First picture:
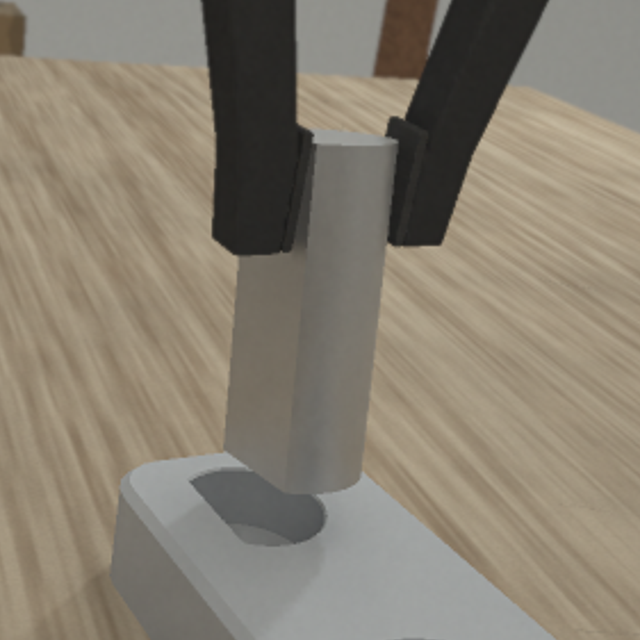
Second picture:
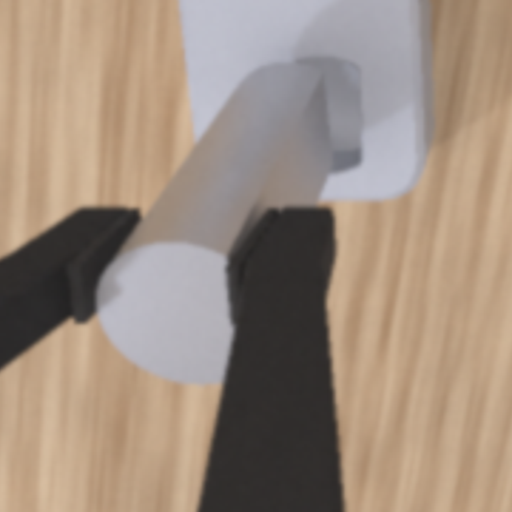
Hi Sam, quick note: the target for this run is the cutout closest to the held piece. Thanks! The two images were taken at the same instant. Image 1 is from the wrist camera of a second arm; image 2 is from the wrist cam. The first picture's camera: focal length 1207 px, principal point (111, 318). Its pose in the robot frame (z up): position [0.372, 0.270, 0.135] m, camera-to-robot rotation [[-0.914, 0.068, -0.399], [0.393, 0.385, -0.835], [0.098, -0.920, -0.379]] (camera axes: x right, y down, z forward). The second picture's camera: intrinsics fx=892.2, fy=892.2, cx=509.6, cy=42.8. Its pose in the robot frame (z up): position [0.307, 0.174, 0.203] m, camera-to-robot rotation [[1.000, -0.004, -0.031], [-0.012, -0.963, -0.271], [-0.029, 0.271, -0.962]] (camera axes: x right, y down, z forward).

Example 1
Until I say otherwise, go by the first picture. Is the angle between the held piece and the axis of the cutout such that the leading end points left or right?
right
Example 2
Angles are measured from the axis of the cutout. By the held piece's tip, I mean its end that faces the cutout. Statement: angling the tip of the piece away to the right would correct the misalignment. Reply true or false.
false
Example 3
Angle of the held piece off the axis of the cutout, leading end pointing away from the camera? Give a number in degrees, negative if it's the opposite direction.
-7.1
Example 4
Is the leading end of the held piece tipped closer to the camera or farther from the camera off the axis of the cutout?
closer
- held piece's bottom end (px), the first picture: (287, 465)
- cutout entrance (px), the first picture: (252, 504)
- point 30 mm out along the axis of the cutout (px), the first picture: (276, 357)
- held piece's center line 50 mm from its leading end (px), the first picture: (313, 193)
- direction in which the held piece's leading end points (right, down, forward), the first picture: [-0.05, 0.97, 0.25]
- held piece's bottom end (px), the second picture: (292, 119)
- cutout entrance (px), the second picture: (324, 116)
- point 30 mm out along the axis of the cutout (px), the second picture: (287, 172)
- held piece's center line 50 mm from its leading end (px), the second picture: (209, 273)
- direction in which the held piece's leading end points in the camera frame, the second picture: [0.04, -0.40, 0.91]
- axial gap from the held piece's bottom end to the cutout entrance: 9.1 mm
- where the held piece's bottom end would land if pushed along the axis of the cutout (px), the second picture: (303, 104)
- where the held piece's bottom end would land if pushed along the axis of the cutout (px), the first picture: (280, 508)
